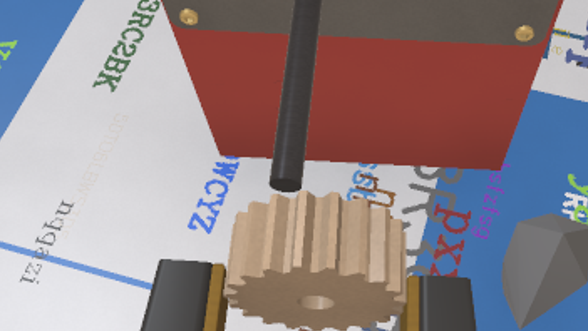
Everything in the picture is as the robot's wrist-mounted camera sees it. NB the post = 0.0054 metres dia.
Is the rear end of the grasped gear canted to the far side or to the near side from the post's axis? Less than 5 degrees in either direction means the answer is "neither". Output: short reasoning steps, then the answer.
Leading end at (320, 232)
10 mm back along its center line: (316, 290)
If it were straight, that would be at (314, 292)
The difference has a component of 1.2 px to the near side
At about 2.0 px/mm, that's 1.2 / 2.0 = 0.6 mm
Its rear end leans asin(0.6 / 10) = 3° that way, so its leading end points to the far side
So: neither
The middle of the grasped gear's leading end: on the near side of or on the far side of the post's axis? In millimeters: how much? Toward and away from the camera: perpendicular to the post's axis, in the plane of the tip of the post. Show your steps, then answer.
Leading end at (320, 232), post at (285, 185)
Gap along the axis ≈ 7.6 mm
Pushed straight on, it lands at (324, 190)
Its miss has a component of 1.1 px to the far side
Scale that way ≈ 2.64 px/mm
Offset = 1.1 / 2.64 = 0.4 mm
So: Far side, 0.4 mm
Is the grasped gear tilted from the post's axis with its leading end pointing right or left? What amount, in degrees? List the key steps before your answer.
Leading end at (320, 232)
10 mm back along its center line: (316, 290)
If it were straight, that would be at (314, 292)
The difference has a component of 1.5 px right
At about 6.46 px/mm, that's 1.5 / 6.46 = 0.2 mm
Its rear end leans asin(0.2 / 10) = 1° that way, so its leading end points left
So: Left, 1 degree
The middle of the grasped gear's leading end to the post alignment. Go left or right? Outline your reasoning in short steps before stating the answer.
Leading end at (320, 232), post at (285, 185)
Gap along the axis ≈ 7.6 mm
Pushed straight on, it lands at (324, 190)
Its miss has a component of 39.3 px right
Scale that way ≈ 6.05 px/mm
Offset = 39.3 / 6.05 = 6.5 mm
So: Left
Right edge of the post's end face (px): (301, 187)
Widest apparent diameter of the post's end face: 33 px
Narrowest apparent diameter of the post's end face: 14 px
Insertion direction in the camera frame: [0.05, -0.89, 0.45]
